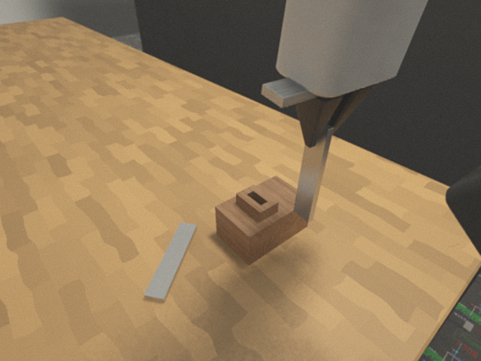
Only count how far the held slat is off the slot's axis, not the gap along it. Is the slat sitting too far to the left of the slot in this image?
No
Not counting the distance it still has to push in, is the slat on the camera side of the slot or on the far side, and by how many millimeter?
On the camera side, 19.1 mm.
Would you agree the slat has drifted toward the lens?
Yes
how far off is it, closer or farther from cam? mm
closer, 19.1 mm
